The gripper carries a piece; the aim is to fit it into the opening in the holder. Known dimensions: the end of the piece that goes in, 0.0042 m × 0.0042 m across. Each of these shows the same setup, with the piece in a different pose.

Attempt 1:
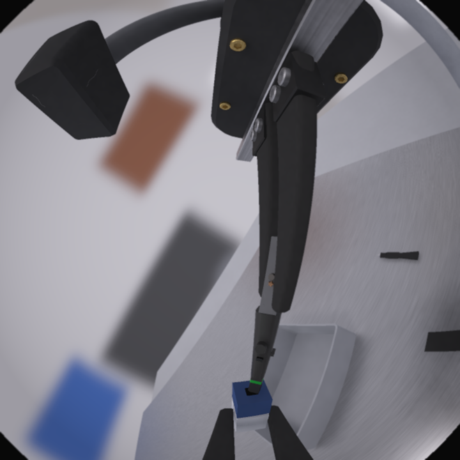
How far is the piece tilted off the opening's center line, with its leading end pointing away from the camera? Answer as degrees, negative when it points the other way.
-3
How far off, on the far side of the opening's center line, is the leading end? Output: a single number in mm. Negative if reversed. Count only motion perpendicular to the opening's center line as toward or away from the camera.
0.5
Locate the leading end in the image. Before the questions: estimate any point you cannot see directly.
[254, 389]
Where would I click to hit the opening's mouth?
[251, 391]
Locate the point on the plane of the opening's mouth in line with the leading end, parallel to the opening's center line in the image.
[254, 390]

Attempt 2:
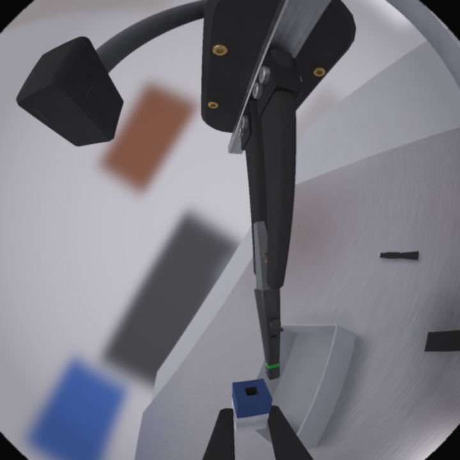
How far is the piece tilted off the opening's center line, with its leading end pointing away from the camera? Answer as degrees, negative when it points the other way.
-10
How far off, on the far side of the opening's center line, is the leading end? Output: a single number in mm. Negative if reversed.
3.1
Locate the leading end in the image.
[272, 376]
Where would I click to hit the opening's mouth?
[251, 391]
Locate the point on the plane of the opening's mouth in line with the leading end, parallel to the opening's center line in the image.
[271, 387]

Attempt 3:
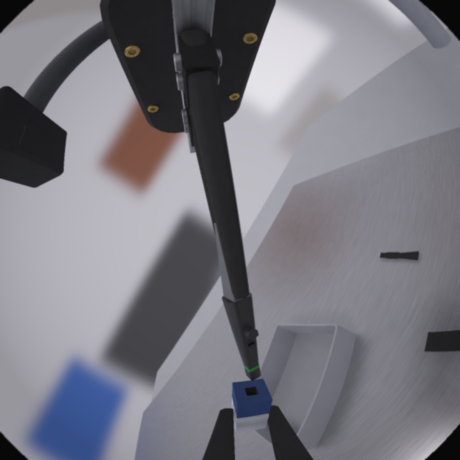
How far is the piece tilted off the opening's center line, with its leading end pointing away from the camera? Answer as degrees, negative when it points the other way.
3
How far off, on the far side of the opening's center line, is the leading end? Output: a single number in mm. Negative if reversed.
2.9
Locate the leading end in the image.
[253, 376]
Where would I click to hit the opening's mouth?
[251, 391]
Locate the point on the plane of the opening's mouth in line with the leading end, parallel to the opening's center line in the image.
[252, 386]

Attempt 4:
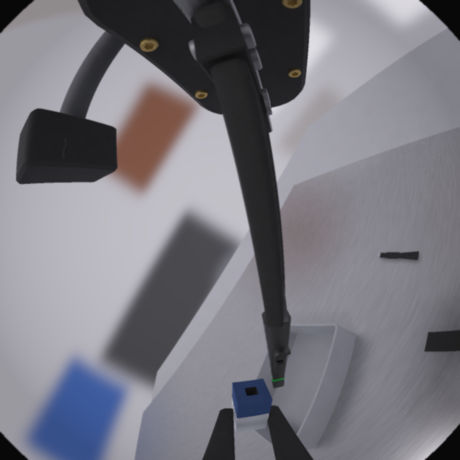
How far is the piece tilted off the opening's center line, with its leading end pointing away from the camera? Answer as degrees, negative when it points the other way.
9
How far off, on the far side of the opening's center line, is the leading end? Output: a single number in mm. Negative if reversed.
4.5
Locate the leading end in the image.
[277, 384]
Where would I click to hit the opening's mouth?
[251, 391]
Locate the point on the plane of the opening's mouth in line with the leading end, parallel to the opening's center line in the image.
[277, 385]

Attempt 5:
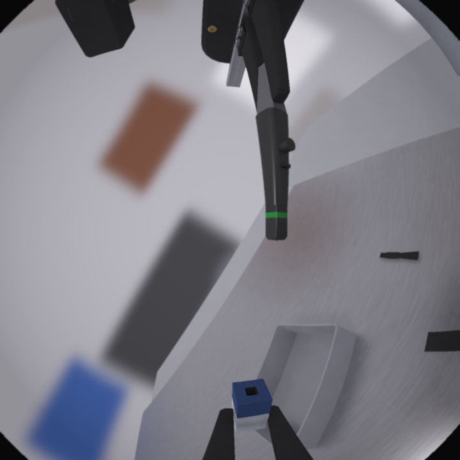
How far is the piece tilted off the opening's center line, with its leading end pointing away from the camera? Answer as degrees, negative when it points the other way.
2
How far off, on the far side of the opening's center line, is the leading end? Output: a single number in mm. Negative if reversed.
-3.5
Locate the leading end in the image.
[276, 239]
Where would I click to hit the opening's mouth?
[251, 391]
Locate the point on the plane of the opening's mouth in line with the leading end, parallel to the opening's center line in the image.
[262, 398]

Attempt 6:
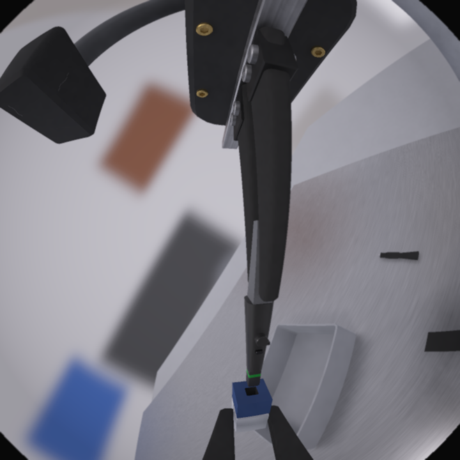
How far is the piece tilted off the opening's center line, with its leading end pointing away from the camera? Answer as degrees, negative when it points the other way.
0
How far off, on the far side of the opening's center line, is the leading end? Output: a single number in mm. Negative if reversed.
0.0
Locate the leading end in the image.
[252, 383]
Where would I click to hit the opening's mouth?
[251, 391]
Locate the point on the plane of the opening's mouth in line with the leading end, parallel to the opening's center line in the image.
[251, 391]

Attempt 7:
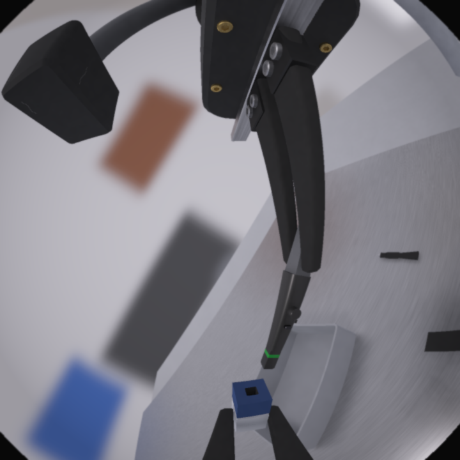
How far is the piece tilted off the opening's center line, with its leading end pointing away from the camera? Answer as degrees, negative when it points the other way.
-6
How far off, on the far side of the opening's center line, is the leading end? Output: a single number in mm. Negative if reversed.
2.2
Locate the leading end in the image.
[266, 366]
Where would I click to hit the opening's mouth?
[251, 391]
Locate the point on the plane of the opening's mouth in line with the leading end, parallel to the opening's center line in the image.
[263, 388]

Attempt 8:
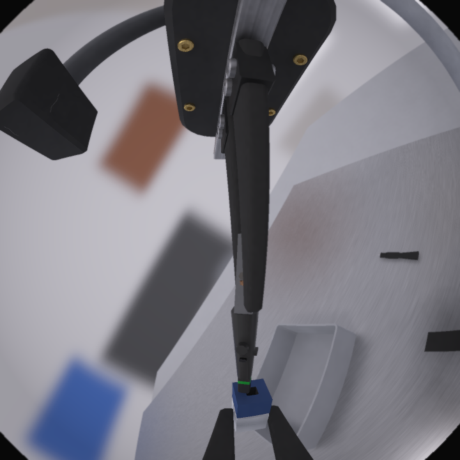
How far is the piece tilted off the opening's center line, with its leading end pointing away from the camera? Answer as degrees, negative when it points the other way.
-2
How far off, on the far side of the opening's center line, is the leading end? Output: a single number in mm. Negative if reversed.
-0.6
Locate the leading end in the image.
[244, 390]
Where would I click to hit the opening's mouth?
[251, 391]
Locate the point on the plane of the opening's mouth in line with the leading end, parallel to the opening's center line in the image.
[244, 391]
